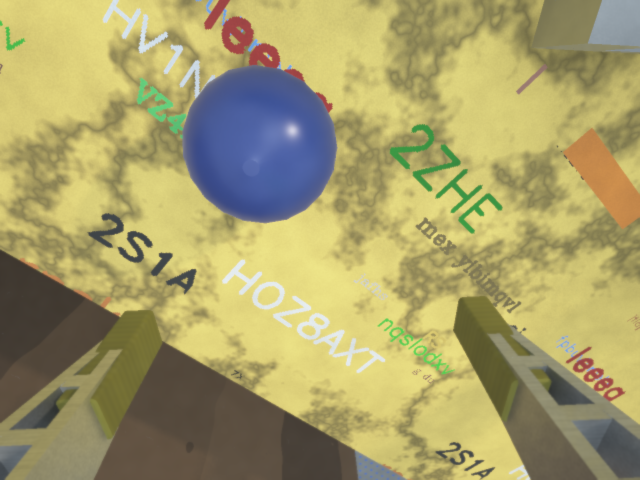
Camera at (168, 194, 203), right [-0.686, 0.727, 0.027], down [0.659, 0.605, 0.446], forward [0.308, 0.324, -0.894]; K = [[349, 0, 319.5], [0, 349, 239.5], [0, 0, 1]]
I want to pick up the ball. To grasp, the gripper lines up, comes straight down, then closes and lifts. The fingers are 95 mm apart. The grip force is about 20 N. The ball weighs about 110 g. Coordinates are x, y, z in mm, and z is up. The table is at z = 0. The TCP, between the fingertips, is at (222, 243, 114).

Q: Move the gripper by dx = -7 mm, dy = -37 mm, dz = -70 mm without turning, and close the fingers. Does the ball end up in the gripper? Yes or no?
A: Yes

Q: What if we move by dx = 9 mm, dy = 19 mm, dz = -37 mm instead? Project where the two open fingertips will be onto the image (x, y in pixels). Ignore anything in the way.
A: (218, 305) and (433, 296)

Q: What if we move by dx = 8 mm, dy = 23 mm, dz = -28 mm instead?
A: (222, 321) and (448, 312)

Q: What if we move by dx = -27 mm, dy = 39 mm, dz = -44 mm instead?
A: (307, 272) and (520, 263)

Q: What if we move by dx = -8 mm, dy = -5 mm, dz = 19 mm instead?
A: (130, 347) and (496, 332)
